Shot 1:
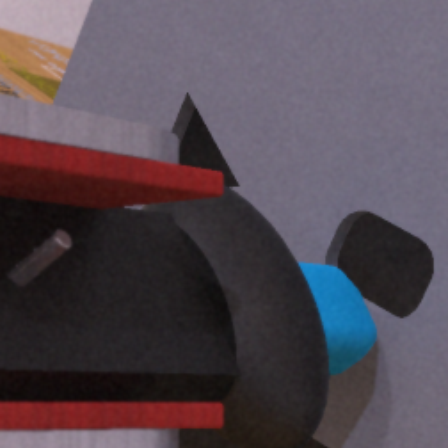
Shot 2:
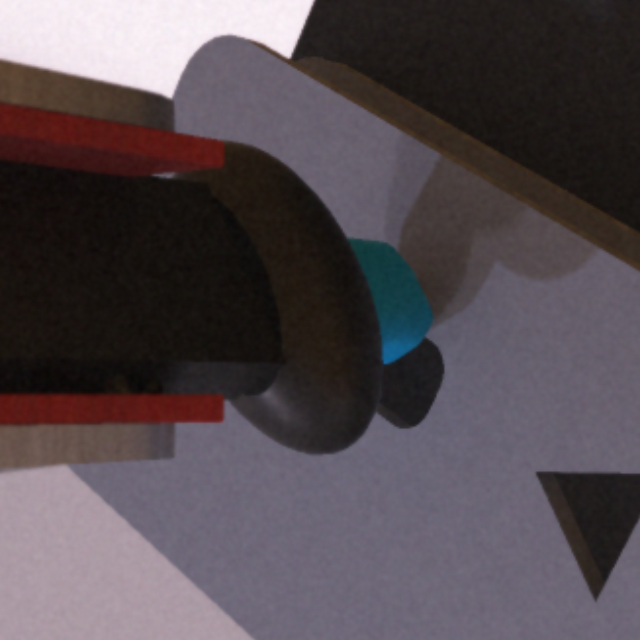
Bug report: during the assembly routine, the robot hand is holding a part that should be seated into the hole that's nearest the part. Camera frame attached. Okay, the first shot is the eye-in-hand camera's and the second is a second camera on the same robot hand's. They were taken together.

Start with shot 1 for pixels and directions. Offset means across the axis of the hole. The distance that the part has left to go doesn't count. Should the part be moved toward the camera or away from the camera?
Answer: toward the camera
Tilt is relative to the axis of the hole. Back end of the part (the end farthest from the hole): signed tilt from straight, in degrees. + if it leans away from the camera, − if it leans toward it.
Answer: 6°
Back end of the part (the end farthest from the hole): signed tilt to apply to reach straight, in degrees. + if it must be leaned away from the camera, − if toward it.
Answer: -6°
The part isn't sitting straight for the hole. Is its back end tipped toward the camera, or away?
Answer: Away
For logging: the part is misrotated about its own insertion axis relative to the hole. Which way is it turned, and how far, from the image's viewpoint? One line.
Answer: clockwise 32 degrees
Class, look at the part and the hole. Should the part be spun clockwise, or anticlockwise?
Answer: anticlockwise
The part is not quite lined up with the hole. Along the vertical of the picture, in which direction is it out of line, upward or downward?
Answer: Downward
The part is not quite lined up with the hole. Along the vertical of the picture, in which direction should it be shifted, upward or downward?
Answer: Upward
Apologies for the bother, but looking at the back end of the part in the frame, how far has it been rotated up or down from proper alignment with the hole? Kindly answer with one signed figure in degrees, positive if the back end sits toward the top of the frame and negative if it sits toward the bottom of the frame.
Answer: +2°
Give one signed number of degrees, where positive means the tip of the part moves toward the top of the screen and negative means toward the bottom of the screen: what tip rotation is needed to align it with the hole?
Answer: 2
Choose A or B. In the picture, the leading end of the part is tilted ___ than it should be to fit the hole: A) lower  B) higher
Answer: A
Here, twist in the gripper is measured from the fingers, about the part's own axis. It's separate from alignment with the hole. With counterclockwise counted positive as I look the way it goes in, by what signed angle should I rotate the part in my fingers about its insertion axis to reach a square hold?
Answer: -29°
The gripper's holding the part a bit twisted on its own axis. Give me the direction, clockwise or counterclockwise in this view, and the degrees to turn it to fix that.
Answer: Clockwise, 29°
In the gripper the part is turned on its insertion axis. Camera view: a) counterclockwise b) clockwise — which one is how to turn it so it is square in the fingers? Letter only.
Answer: b
